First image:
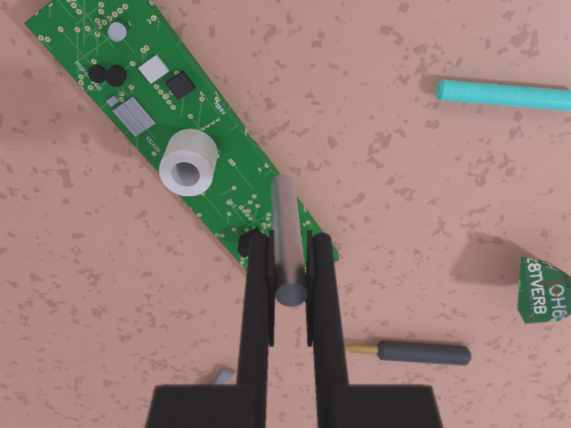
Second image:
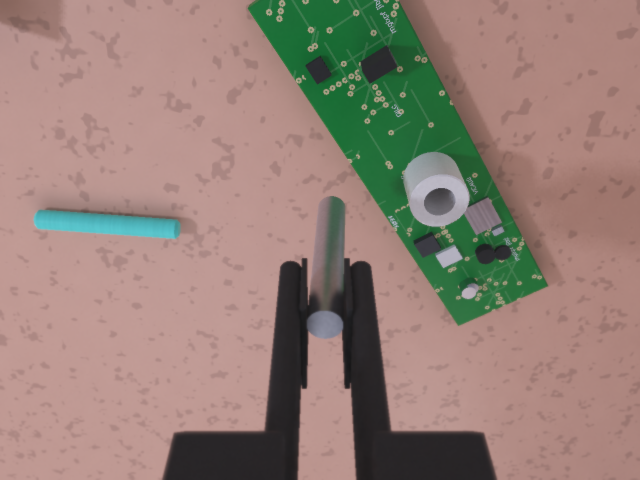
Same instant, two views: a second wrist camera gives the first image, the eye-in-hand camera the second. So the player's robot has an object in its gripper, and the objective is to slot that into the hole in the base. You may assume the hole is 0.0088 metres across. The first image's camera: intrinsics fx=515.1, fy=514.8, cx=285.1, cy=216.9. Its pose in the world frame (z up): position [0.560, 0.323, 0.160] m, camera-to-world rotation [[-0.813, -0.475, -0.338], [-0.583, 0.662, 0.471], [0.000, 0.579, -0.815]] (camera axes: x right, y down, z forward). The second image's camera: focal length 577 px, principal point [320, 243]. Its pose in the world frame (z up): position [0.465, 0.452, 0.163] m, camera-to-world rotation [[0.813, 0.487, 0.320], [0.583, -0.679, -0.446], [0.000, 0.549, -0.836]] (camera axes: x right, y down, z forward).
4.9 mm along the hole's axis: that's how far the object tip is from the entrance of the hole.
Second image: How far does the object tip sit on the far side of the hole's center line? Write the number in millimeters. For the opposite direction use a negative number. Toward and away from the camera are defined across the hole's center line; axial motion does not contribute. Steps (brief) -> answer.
The second image: tip at [331, 208], hole at [439, 201]
The first image: tip at [282, 184], hole at [185, 174]
Let g be the gap along the axis, d the offset away from the second image's camera, and s the offset to the right in the second image
s ≈ -29.3 mm
In the second image it looks -8.2 mm out along the axis: 0.52 g + 0.84 d + 0.15 s = -8.2
In the first image it looks -5.9 mm out along the axis: 0.54 g - 0.7 d + 0.47 s = -5.9
Solving: g = 4.8 mm, d = -7.5 mm
=> -7.5
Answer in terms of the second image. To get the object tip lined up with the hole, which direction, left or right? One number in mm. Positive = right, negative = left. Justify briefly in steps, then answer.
Tip at [331, 208], hole at [439, 201]
Gap along the axis ≈ 4.9 mm
Pushed straight in, it lands at [331, 199]
Its miss has a component of 105.7 px left
Scale that way ≈ 3.61 px/mm
Offset = 105.7 / 3.61 = 29.3 mm
=> 29.3
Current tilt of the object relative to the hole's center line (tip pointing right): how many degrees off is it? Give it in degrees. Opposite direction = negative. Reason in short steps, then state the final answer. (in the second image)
Tip at [331, 208]
30 mm back along its center line: [327, 273]
If it were straight, that would be at [334, 273]
The difference has a component of 5.9 px left
At about 4.36 px/mm, that's 5.9 / 4.36 = 1.4 mm
Its rear end leans asin(1.4 / 30) = 3° that way, so its tip points right
=> 3
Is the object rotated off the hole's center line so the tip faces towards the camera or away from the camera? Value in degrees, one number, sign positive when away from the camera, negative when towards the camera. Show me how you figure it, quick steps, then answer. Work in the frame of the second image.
If it were straight, the object would be seen about 30° from end-on
It's seen about 30° from end-on
Its rear end leans 30 - 30 = 0°
=> 0
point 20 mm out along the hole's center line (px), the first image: [174, 211]
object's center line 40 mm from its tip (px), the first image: [289, 272]
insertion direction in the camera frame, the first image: [0.00, -0.58, 0.81]
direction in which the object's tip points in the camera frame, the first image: [-0.05, -0.58, 0.81]
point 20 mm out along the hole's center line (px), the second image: [453, 240]
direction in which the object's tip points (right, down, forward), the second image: [0.05, -0.55, 0.84]
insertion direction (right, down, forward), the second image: [0.00, -0.55, 0.84]
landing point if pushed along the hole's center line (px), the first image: [282, 176]
